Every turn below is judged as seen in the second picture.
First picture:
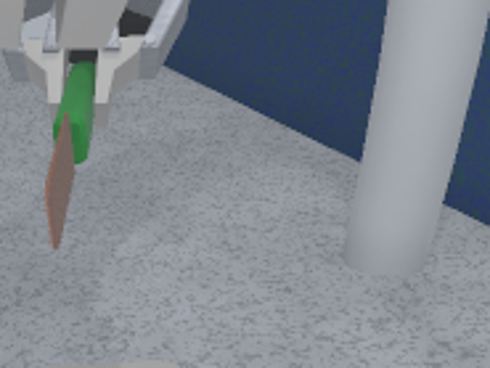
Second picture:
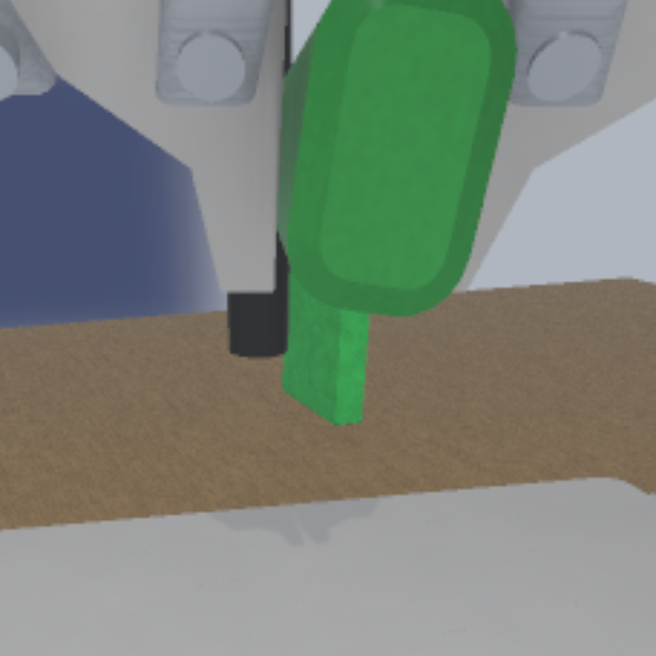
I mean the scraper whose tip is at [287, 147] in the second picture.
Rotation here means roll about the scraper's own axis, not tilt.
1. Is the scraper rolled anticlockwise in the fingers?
no
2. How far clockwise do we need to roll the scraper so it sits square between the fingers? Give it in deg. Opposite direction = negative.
-7
